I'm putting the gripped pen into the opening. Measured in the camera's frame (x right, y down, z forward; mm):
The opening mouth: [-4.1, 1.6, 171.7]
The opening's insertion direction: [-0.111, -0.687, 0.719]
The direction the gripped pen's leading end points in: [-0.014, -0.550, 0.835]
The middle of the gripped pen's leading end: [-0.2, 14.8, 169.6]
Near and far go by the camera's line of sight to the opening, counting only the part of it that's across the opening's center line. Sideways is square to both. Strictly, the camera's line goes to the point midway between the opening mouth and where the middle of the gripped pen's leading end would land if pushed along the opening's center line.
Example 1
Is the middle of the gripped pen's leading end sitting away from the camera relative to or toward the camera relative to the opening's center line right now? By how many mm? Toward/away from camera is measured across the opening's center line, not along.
Away, 8 mm
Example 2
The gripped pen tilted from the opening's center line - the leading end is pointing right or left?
Right
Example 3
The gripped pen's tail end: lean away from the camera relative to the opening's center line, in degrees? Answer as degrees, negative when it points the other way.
-11
